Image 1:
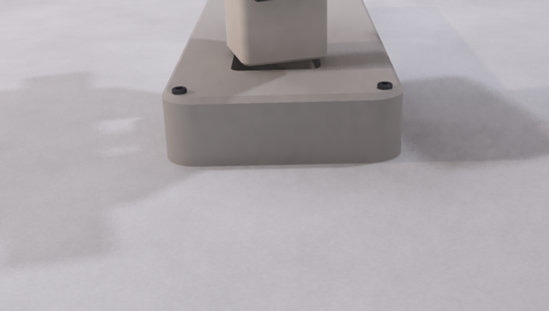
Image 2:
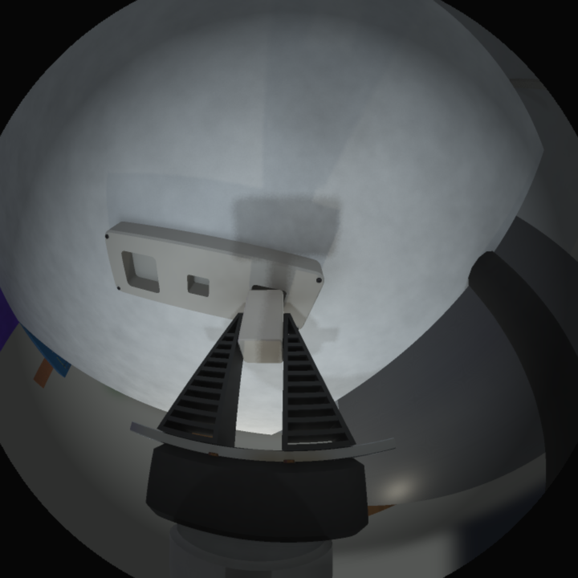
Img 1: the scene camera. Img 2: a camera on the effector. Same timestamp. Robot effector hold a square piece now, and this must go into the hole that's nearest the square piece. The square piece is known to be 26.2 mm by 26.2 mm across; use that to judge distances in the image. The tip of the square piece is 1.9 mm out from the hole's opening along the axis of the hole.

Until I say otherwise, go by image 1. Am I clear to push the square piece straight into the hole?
No. Turn the square piece 16° clockwise, as seen from its rear end. Then slide it straight in.
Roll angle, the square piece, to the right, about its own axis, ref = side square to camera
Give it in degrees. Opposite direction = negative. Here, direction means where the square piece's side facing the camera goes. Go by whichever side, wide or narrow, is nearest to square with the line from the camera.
15
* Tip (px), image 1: (275, 51)
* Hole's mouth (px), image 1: (276, 57)
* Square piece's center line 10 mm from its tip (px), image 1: (274, 19)
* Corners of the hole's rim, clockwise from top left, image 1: (235, 47), (317, 45), (321, 68), (230, 71)
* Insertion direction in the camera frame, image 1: [0.03, 0.92, 0.39]
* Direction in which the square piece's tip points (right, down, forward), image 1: [0.03, 0.92, 0.39]
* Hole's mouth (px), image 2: (266, 300)
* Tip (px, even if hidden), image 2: (266, 302)
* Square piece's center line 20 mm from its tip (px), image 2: (264, 321)
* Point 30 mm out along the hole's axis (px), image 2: (263, 330)
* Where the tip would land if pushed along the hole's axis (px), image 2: (266, 301)
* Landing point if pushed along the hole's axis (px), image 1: (275, 57)
